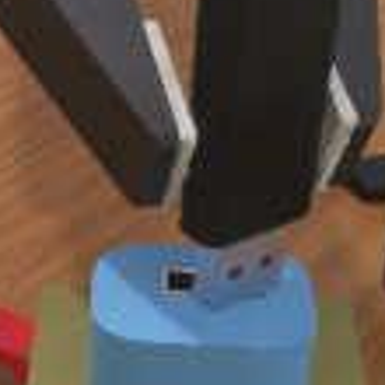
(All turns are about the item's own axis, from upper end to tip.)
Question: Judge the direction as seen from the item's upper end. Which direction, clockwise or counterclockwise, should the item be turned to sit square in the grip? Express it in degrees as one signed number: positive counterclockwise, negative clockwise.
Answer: -19

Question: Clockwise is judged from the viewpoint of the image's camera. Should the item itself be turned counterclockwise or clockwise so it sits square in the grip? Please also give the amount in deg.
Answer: clockwise, 19°

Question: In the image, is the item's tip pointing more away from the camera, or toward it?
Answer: away

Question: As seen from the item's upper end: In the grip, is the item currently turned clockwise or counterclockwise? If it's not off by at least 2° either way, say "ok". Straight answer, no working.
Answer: counterclockwise
